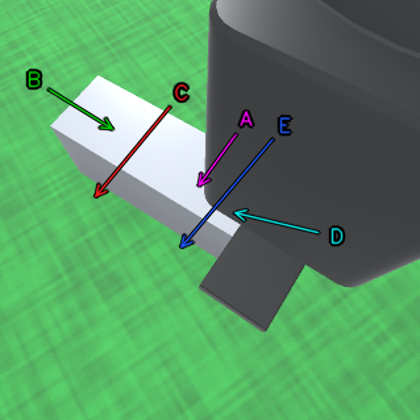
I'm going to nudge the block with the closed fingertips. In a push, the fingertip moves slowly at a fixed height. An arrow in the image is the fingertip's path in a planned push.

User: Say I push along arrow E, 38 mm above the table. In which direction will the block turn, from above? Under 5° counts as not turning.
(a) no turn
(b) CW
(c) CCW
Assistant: b
